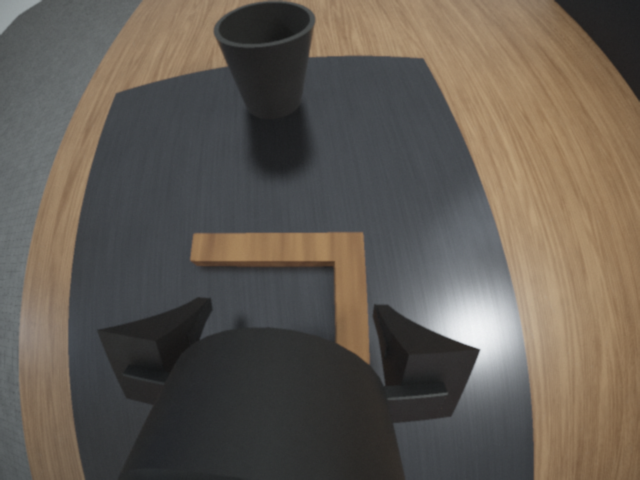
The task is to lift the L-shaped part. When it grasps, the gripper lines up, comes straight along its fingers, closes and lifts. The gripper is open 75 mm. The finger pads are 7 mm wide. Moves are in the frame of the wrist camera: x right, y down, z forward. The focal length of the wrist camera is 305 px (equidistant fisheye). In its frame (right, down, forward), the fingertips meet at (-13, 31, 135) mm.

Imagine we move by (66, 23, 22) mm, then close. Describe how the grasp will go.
A finger hits the L-shaped part on the way in.

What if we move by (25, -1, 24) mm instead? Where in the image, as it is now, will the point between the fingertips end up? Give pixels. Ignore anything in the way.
(341, 297)

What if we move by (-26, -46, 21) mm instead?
(245, 210)

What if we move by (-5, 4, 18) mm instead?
(285, 308)

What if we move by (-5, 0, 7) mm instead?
(282, 304)

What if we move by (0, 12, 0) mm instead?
(291, 334)
